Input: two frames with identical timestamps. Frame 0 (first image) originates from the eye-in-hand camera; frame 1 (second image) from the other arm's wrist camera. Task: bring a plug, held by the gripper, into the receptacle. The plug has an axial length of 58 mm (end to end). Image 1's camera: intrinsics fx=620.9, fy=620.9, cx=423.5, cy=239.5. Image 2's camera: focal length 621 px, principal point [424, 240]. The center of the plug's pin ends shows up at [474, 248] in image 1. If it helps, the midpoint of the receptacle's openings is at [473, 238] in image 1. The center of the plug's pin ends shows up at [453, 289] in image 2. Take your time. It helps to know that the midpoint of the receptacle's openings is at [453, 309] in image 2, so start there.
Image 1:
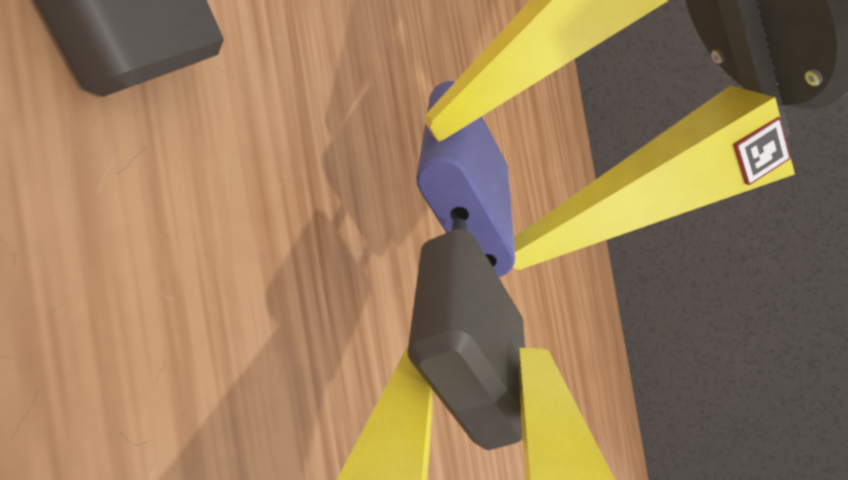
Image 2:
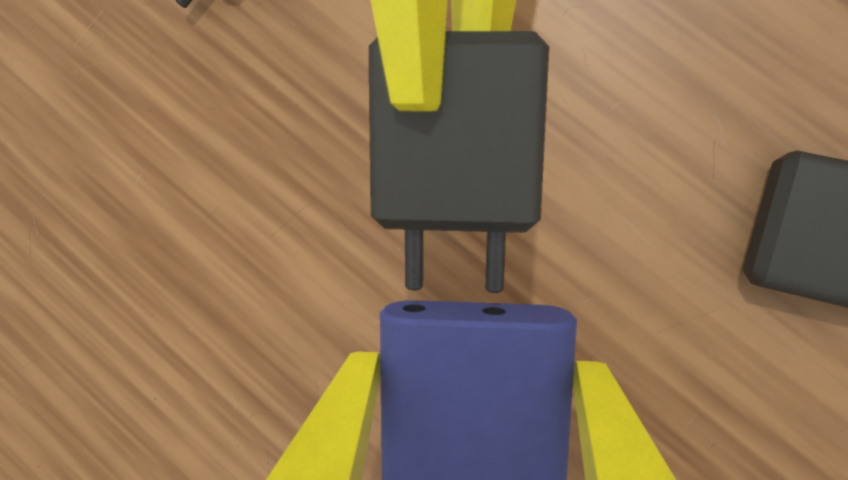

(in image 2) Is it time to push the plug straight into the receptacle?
Yes. It's lined up and straight, so guide it straight in.

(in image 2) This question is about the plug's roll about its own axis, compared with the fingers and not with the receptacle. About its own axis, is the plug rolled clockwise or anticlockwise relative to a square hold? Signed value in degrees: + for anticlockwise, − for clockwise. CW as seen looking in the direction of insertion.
26
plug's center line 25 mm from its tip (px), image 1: [473, 304]
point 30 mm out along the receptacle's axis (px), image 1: [473, 304]
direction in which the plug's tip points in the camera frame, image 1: [0.07, -0.58, 0.81]
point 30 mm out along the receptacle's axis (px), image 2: [455, 184]
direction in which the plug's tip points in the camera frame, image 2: [-0.01, 0.97, 0.23]
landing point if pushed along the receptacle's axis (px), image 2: [453, 309]
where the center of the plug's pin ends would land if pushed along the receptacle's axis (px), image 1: [474, 238]

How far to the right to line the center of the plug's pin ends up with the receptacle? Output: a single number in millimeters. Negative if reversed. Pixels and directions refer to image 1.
-0.1
